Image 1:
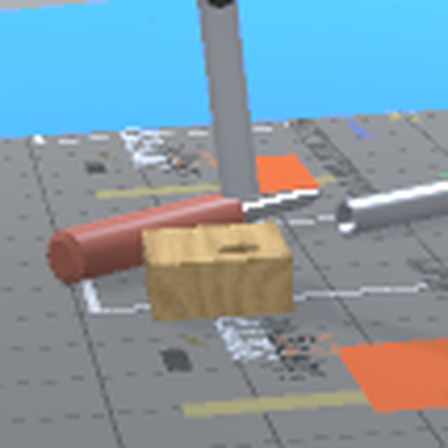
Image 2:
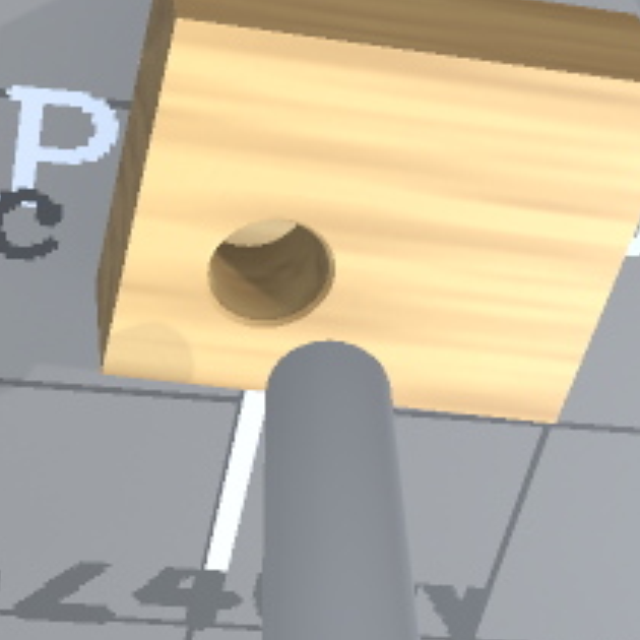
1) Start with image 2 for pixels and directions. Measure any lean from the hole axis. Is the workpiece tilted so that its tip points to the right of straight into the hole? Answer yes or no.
yes
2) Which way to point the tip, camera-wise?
Toward the camera.
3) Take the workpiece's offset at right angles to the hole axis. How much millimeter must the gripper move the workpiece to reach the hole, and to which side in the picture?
2 mm to the left
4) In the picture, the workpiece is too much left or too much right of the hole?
Too much right
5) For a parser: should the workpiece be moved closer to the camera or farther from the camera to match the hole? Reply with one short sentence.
It should be moved closer to the camera.
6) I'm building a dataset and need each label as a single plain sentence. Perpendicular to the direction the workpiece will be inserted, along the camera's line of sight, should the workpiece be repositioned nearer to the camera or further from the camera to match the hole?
It should be repositioned nearer to the camera.
